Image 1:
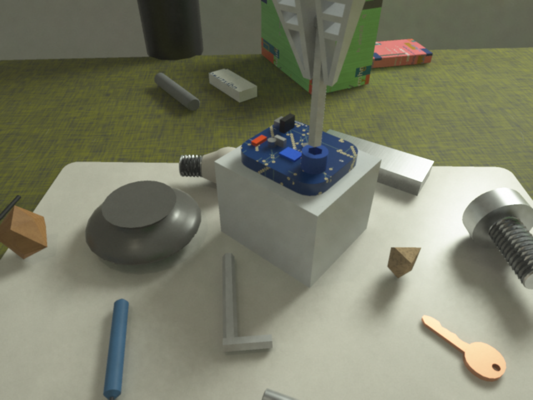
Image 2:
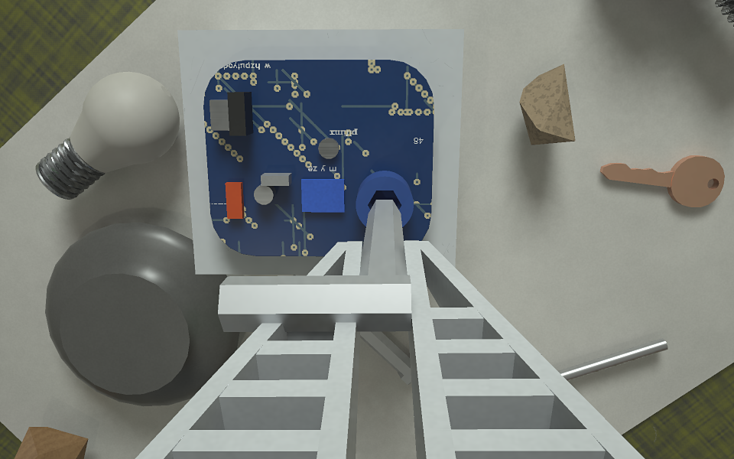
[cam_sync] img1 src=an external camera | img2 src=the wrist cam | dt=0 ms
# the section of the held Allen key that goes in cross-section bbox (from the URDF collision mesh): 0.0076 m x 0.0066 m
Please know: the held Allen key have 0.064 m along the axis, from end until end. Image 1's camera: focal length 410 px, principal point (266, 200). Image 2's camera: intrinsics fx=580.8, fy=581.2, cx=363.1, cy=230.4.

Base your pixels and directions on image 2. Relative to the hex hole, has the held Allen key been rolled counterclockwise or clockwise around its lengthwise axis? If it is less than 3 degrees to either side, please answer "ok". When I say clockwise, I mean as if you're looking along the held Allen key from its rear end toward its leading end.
ok

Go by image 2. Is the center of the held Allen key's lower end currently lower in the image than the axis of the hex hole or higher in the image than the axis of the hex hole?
lower

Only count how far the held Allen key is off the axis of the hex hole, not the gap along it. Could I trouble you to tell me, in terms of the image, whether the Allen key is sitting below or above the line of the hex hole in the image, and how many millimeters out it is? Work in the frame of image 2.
Below, 0.9 mm

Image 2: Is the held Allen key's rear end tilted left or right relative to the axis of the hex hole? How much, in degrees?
left, 1 degree

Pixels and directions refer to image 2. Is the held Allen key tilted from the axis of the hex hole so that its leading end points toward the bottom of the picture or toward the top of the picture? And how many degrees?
down, 1 degree
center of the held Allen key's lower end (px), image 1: (314, 143)
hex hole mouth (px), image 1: (315, 150)
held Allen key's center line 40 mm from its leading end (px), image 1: (320, 68)
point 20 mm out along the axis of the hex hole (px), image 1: (318, 116)
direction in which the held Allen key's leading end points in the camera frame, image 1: [0.00, 0.78, 0.63]
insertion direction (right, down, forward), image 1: [0.00, 0.77, 0.64]
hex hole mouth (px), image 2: (384, 205)
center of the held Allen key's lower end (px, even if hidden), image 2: (384, 213)
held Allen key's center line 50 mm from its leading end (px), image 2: (382, 279)
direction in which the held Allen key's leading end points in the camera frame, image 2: [0.04, -0.23, 0.97]
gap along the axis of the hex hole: 4.7 mm
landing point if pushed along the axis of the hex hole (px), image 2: (384, 209)
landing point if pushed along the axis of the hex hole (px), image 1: (313, 151)

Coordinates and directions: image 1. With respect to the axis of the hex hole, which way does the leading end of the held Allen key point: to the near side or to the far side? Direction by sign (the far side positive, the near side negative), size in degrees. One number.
-1
